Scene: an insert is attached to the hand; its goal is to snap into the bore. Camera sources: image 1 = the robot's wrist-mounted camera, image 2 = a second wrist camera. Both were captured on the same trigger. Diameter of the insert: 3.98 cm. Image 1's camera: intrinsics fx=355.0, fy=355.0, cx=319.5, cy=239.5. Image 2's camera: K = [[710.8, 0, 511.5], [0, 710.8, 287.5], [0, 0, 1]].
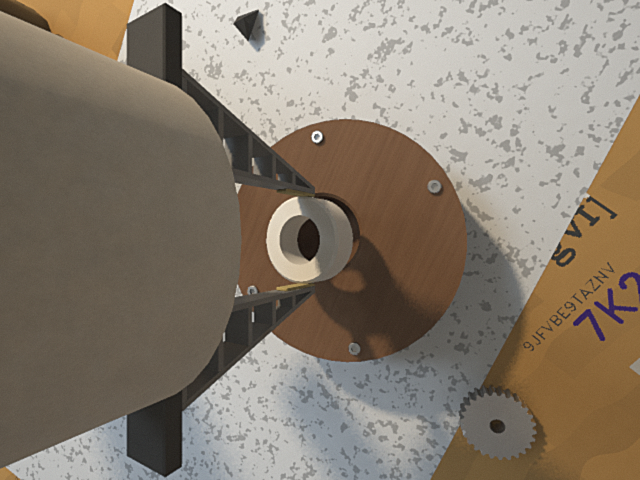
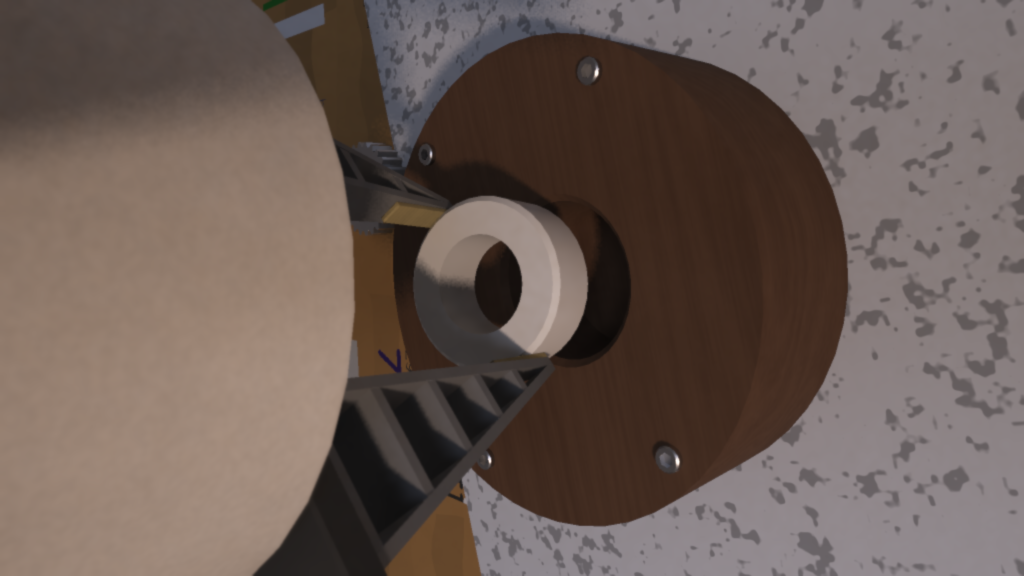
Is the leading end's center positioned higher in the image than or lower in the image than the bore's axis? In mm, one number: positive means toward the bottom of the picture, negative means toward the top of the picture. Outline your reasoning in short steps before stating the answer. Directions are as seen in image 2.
Leading end at (512, 284), bore at (559, 281)
Gap along the axis ≈ 14.3 mm
Pushed straight in, it lands at (552, 278)
Its miss has a component of 3.5 px toward the top of the picture
Scale that way ≈ 3.93 px/mm
Offset = 3.5 / 3.93 = 0.9 mm
Answer: -0.9
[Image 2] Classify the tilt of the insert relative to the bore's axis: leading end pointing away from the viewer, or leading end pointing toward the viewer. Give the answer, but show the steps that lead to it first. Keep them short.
If it were straight, the insert would be seen about 46° from end-on
It's seen about 31° from end-on
Its rear end leans 46 - 31 = 15° toward the viewer, so its leading end points away from the viewer
Answer: Away
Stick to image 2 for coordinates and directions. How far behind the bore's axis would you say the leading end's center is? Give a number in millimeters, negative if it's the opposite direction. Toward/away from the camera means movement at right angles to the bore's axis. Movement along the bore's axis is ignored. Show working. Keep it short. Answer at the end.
Image 2: leading end at (512, 284), bore at (559, 281)
Image 1: leading end at (316, 239), bore at (321, 234)
Let g be the gap along the axis, d the offset away from image 2's camera, and s the offset downward in image 2
s ≈ -0.9 mm
In image 2 it looks 11.3 mm out along the axis: 0.67 g + 0.74 d = 11.3
In image 1 it looks 2.9 mm out along the axis: 0.29 g - 0.74 d - 0.61 s = 2.9
Solving: g = 14.2 mm, d = 2.4 mm
Answer: 2.4
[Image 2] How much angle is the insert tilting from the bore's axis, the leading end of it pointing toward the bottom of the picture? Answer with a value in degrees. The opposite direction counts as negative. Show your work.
Leading end at (512, 284)
10 mm back along its center line: (490, 284)
If it were straight, that would be at (482, 288)
The difference has a component of 3.2 px toward the top of the picture
At about 4.33 px/mm, that's 3.2 / 4.33 = 0.7 mm
Its rear end leans asin(0.7 / 10) = 4° that way, so its leading end points toward the bottom of the picture
Answer: 4
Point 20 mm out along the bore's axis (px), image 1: (309, 236)
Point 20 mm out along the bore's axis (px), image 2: (503, 289)
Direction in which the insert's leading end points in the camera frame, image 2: [0.52, 0.00, 0.85]
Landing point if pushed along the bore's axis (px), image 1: (324, 238)
